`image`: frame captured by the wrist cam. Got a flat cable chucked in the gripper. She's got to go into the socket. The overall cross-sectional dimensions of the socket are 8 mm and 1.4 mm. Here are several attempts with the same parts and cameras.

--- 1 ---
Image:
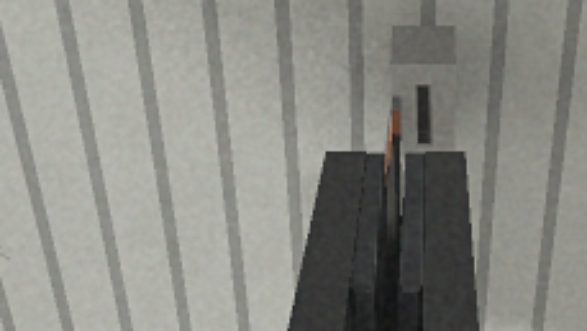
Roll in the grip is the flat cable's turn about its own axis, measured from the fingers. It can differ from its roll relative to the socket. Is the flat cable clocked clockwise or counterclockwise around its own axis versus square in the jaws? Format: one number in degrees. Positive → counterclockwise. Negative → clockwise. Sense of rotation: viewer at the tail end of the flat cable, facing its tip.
-9
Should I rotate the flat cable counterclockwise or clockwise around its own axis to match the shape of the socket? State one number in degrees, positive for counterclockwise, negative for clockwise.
9
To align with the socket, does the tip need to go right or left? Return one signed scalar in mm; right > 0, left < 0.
3.6
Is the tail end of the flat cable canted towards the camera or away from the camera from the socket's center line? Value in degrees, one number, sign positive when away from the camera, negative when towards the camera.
-9
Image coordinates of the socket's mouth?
x=423, y=116
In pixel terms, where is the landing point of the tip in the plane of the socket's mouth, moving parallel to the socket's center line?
x=391, y=122
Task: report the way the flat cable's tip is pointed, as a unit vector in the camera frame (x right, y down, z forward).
[-0.03, -0.47, 0.88]

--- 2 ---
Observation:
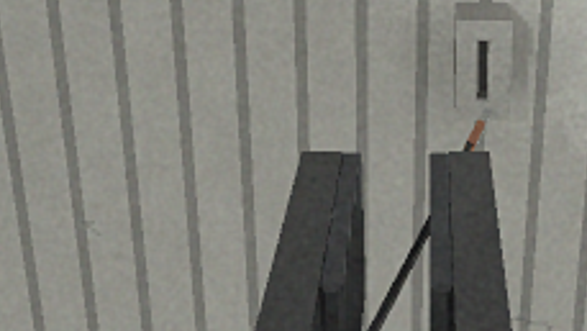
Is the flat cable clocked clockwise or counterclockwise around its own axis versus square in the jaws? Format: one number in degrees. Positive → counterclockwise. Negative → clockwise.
-21
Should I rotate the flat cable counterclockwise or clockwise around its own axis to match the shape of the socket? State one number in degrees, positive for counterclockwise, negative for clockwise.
22
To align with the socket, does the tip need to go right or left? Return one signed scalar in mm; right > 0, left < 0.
1.7
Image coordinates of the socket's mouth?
x=483, y=71
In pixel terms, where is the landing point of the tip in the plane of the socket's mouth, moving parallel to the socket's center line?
x=470, y=72
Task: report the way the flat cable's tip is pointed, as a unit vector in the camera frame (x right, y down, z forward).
[0.24, -0.43, 0.87]

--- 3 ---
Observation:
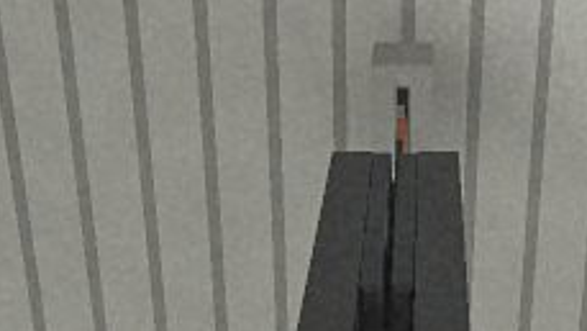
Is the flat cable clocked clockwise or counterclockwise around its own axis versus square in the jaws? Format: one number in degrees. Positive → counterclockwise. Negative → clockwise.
0
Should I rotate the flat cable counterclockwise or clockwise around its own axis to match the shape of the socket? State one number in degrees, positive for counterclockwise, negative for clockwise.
0
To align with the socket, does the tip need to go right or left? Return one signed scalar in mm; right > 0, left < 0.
0.0
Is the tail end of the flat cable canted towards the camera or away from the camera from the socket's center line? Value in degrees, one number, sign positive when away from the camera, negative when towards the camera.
0
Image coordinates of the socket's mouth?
x=402, y=120
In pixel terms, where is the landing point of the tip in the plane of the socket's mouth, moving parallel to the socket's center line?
x=402, y=120
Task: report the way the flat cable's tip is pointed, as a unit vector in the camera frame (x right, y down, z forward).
[0.00, -0.43, 0.90]

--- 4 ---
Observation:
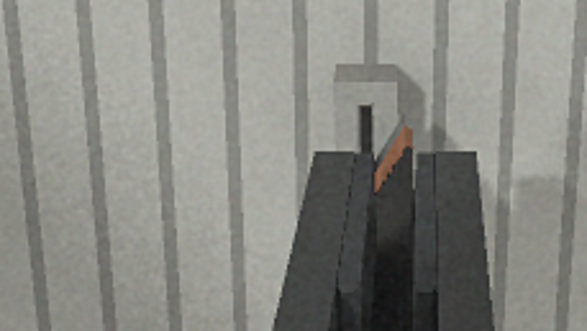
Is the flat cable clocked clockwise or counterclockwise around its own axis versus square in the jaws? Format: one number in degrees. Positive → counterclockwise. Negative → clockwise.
-31
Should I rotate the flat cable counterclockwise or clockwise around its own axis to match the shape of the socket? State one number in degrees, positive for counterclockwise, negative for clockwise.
31
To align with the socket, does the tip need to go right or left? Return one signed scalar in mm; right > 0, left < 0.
-2.8
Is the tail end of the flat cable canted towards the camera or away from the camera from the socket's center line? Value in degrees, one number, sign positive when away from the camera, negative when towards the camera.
4
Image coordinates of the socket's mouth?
x=366, y=140
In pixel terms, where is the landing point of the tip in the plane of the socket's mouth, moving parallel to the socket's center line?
x=391, y=139
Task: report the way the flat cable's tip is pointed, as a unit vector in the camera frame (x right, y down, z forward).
[-0.04, -0.40, 0.92]

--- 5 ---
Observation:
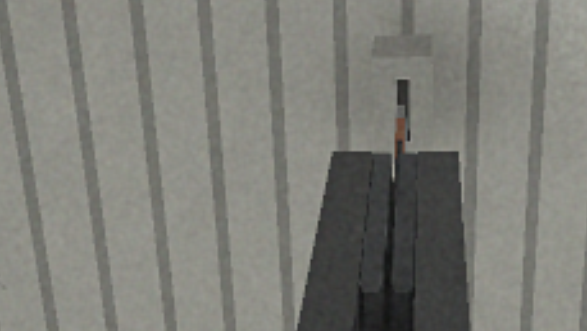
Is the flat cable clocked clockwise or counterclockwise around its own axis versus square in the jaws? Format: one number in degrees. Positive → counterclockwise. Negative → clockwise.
0
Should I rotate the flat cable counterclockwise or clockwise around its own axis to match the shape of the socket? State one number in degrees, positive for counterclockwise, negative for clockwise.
1
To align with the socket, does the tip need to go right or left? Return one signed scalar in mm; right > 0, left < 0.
0.0
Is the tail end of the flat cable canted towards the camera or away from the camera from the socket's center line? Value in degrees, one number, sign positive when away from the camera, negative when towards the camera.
0
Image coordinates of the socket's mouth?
x=403, y=111
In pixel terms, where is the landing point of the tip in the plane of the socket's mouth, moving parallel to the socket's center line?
x=403, y=110
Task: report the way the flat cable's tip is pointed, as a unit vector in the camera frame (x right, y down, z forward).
[0.00, -0.43, 0.90]

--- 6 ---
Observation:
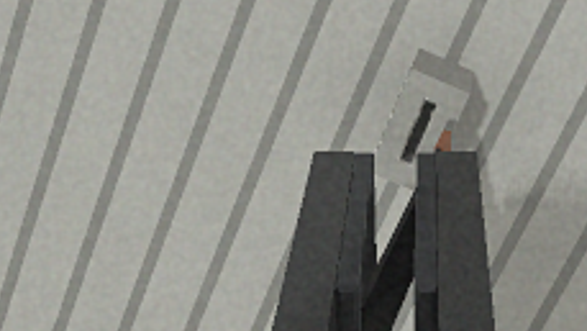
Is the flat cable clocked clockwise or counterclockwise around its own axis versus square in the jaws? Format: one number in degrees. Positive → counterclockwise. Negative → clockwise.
0
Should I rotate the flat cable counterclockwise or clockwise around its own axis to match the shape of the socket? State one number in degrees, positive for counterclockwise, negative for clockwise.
-22
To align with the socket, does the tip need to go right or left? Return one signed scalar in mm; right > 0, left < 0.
-4.4
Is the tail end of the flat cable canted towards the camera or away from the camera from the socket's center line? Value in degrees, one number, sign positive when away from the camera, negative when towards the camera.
-1
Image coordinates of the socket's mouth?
x=417, y=133
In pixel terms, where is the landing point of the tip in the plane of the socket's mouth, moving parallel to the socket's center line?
x=453, y=145
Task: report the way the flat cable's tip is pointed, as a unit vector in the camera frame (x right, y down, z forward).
[0.17, -0.35, 0.92]
